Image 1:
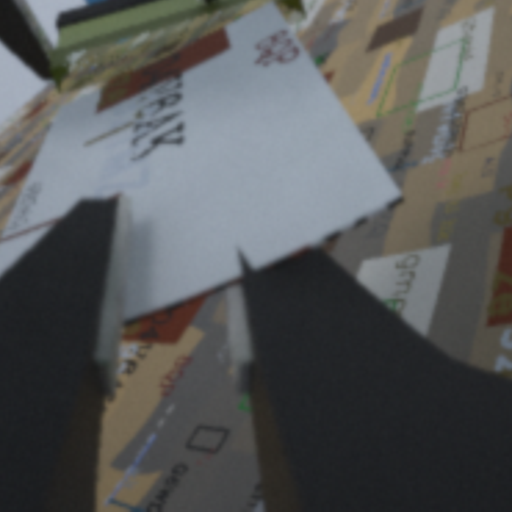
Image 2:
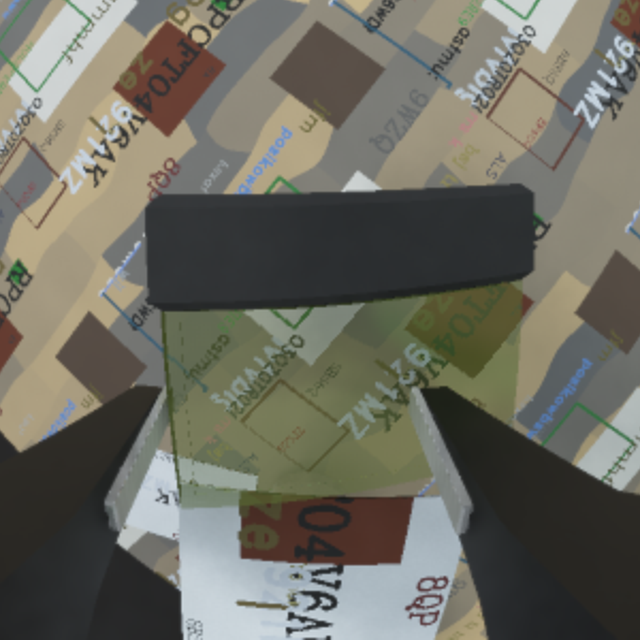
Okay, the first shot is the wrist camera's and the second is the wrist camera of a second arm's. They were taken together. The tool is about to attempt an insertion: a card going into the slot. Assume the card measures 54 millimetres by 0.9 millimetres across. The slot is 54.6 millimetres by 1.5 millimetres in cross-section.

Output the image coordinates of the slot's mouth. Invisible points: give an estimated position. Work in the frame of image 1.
[180, 46]

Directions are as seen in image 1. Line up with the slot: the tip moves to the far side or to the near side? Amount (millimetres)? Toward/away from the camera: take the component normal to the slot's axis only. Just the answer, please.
near side, 0.6 mm

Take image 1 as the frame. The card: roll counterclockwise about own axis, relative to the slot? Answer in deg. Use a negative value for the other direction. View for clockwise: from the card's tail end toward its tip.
12

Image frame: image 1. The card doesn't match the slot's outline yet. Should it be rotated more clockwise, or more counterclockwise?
It should be rotated more clockwise.

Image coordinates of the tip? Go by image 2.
[329, 496]

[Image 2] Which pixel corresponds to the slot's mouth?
[353, 481]

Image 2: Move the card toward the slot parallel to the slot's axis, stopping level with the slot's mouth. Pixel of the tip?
[329, 483]

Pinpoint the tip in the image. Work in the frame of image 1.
[164, 58]

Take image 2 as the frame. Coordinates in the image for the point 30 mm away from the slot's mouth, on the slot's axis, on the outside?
[350, 590]

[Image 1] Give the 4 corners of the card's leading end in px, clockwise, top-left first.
[65, 103], [266, 3], [268, 7], [67, 107]

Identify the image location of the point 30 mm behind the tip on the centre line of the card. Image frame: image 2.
[315, 604]

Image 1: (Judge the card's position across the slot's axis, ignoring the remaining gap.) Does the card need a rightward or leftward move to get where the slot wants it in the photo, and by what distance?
Rightward, 4.2 mm

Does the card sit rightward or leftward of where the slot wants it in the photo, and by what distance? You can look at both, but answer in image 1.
Leftward, 4.2 mm

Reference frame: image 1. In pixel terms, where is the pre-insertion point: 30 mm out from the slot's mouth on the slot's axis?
[198, 91]

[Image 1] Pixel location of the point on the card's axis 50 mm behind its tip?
[160, 160]

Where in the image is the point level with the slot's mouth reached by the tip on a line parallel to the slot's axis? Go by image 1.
[163, 54]

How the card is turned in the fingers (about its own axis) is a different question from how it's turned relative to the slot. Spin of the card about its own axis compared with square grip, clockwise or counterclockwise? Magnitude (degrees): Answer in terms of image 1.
counterclockwise, 27°
